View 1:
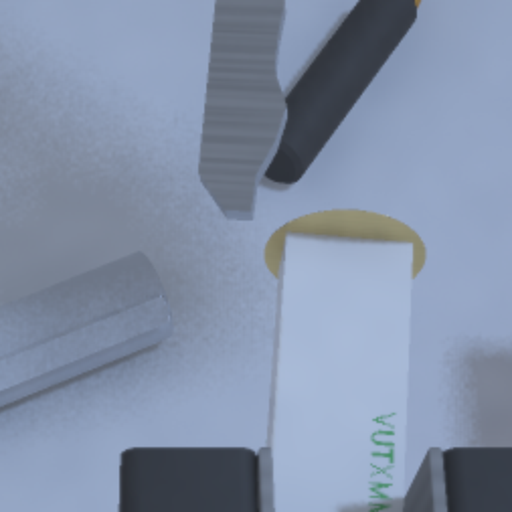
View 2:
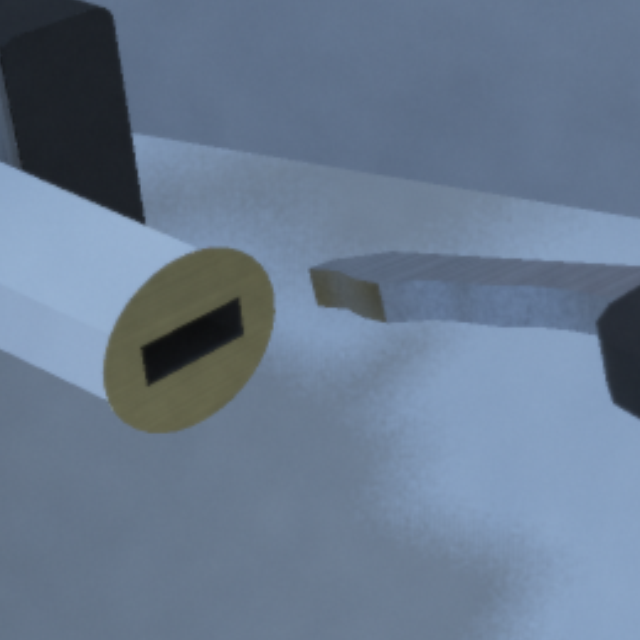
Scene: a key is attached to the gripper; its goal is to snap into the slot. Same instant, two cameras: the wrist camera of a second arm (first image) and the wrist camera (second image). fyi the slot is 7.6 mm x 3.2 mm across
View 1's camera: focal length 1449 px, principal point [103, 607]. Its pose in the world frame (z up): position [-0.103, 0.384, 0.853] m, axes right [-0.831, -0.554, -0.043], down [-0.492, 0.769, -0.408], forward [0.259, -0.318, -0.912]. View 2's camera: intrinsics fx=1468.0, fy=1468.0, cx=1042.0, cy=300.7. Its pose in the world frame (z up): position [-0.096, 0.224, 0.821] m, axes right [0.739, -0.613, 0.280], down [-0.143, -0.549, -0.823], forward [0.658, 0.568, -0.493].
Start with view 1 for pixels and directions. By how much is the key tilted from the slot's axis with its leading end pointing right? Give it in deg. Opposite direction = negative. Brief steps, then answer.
Leading end at [239, 215]
10 mm back along its center line: [251, 94]
If it were straight, that would be at [247, 114]
The difference has a component of 3.9 px right
At about 11.99 px/mm, that's 3.9 / 11.99 = 0.3 mm
Its back end leans asin(0.3 / 10) = 2° that way, so its leading end points left
Answer: -2

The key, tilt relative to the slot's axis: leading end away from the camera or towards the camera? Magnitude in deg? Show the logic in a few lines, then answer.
Leading end at [239, 215]
10 mm back along its center line: [251, 94]
If it were straight, that would be at [247, 114]
The difference has a component of 25.4 px towards the camera
At about 7.83 px/mm, that's 25.4 / 7.83 = 3.2 mm
Its back end leans asin(3.2 / 10) = 19° that way, so its leading end points away from the camera
Answer: Away, 19°

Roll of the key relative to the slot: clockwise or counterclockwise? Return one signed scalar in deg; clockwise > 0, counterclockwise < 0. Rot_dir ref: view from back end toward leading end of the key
7

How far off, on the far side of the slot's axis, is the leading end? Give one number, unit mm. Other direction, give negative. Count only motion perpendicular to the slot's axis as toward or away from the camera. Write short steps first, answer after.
View 1: leading end at [239, 215], slot at [344, 256]
View 2: leading end at [325, 282], slot at [193, 340]
Let g be the gap along the axis, d the offset away from view 1's camera, and s the offset to the right in view 1
s ≈ -8.8 mm
In view 1 it looks 3.2 mm out along the axis: 0.84 g - 0.54 d - 0.02 s = 3.2
In view 2 it looks 5.2 mm out along the axis: 0.76 g + 0.44 d - 0.48 s = 5.2
Solving: g = 2.4 mm, d = -1.9 mm
Answer: -1.9
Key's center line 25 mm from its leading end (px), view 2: [606, 303]
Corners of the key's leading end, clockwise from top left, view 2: [308, 268], [333, 259], [342, 296], [317, 306]
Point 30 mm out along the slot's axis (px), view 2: [567, 512]
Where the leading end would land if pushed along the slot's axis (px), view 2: [299, 271]
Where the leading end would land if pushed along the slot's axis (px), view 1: [237, 240]

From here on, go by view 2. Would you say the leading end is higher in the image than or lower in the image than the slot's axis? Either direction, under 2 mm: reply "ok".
Higher

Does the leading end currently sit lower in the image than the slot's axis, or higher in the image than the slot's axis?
Higher

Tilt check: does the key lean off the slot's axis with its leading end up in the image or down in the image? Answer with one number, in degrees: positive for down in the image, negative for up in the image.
13

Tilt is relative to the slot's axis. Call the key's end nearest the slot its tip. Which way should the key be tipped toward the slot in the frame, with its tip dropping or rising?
rising
